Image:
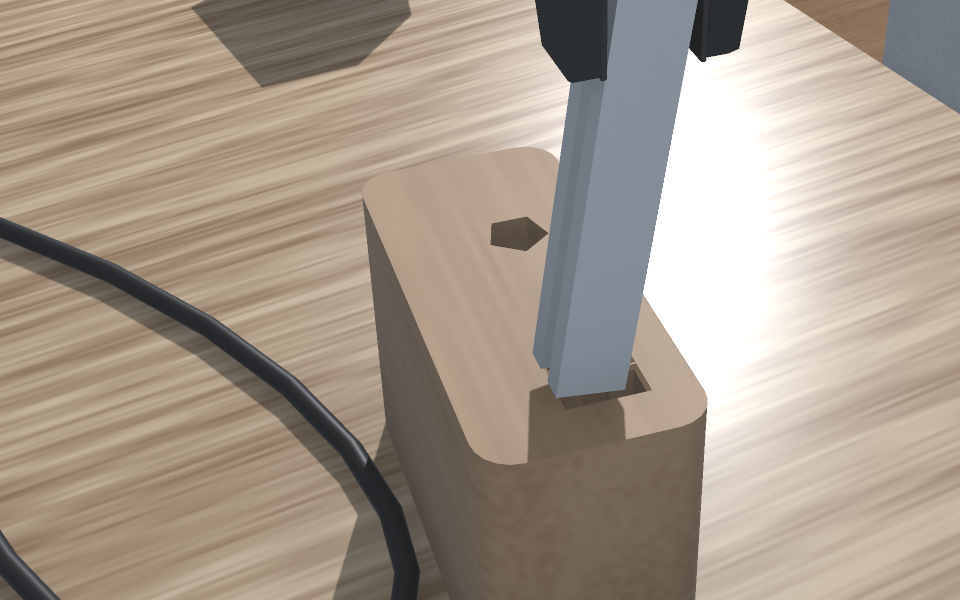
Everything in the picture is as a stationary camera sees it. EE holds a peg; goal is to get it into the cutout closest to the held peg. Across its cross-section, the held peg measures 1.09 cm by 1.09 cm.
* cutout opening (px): (593, 372)
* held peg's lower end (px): (578, 371)
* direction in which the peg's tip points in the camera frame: [-0.09, 0.81, 0.57]
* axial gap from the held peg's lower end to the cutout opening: 2 mm
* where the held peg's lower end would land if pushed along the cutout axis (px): (578, 383)
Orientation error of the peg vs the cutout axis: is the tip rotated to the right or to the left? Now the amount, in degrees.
left, 7.5 degrees
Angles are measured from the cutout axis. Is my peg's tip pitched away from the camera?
No.
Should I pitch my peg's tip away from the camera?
Yes.
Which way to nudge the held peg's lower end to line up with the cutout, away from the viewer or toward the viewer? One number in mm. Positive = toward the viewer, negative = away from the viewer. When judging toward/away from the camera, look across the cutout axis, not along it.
-3
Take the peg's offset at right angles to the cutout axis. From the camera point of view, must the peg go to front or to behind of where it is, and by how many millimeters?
To behind, 3 mm
